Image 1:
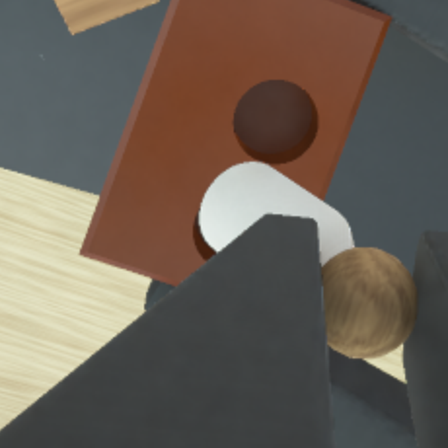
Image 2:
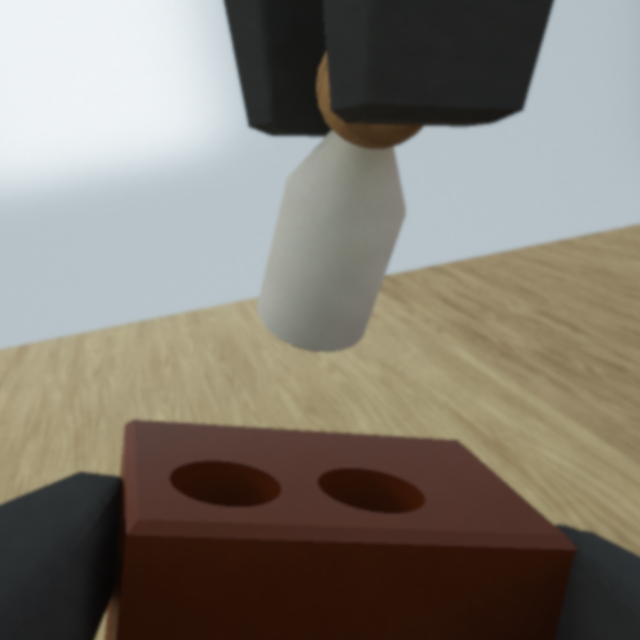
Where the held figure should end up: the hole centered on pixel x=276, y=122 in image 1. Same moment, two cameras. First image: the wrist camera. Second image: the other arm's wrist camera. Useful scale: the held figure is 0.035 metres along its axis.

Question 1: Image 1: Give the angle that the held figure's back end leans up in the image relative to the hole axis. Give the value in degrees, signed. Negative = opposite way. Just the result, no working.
-9
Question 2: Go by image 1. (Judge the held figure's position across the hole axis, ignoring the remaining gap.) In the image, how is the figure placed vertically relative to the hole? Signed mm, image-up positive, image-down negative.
-8.5 mm
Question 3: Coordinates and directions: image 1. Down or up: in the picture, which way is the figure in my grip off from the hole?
down
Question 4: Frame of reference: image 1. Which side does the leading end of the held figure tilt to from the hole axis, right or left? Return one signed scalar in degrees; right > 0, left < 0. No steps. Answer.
-25
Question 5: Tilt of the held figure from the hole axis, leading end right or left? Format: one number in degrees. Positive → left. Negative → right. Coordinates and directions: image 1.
25
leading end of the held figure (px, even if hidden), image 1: [242, 207]
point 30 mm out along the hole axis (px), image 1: [294, 157]
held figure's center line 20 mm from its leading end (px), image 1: [320, 268]
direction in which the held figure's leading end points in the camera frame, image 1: [-0.52, -0.23, 0.82]
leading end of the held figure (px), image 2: [310, 318]
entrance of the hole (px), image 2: [371, 489]
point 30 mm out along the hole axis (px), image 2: [412, 250]
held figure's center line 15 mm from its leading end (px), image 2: [342, 210]
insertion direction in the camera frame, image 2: [-0.13, 0.97, 0.23]
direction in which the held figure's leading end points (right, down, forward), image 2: [-0.19, 0.75, 0.63]
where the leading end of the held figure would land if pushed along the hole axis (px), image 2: [287, 476]
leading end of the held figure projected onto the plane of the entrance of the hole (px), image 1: [237, 176]
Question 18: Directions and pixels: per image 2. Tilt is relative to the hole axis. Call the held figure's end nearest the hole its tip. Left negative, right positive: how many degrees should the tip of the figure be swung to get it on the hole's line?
8°
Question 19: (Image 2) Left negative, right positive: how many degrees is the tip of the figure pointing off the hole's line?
-8°
